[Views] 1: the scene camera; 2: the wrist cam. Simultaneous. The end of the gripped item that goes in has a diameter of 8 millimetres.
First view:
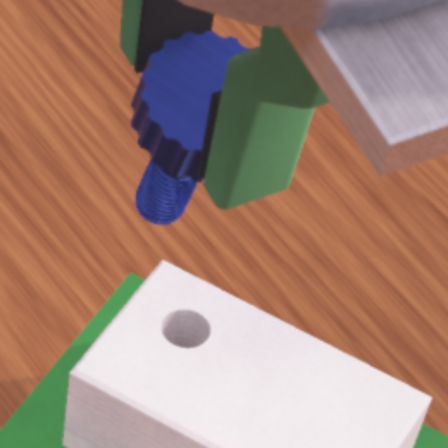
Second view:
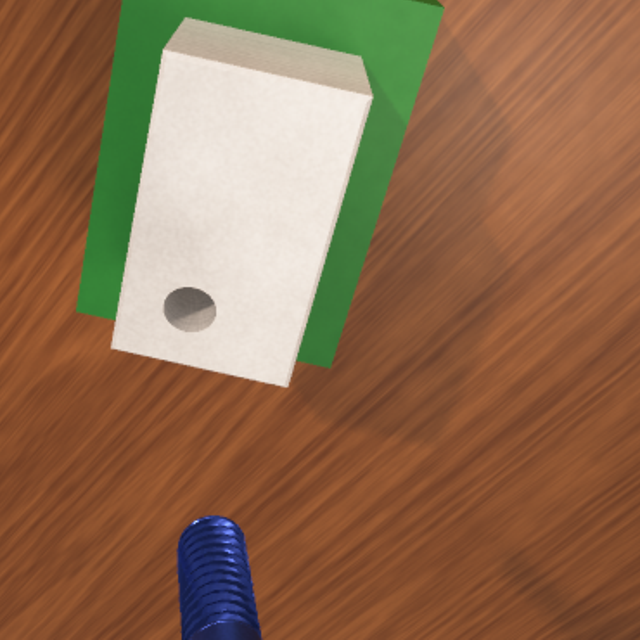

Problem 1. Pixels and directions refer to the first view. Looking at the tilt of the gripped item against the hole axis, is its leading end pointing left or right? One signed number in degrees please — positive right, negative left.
-9
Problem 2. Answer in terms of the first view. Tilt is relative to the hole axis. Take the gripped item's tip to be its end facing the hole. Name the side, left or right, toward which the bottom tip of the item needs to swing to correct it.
right
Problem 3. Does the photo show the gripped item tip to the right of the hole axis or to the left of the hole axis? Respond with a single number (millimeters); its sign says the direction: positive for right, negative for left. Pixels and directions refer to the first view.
-8
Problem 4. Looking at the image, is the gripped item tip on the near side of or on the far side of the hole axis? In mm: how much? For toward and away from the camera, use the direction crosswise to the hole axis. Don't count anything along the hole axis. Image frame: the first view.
Near side, 6 mm
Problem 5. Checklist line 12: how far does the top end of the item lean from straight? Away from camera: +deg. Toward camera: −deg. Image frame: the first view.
-14°
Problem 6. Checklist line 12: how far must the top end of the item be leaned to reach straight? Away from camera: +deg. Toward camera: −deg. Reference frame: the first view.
14°
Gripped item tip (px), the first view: x=159, y=202
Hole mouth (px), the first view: x=185, y=328
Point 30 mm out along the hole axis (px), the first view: x=208, y=207
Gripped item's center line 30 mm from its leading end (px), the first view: x=207, y=99
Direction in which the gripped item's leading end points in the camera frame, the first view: [-0.13, 0.29, 0.95]
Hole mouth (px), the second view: x=189, y=310
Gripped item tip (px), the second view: x=210, y=544
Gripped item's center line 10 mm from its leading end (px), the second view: x=219, y=616
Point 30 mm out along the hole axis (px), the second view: x=153, y=458
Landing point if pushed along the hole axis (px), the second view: x=236, y=344
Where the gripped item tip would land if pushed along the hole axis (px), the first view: x=137, y=349
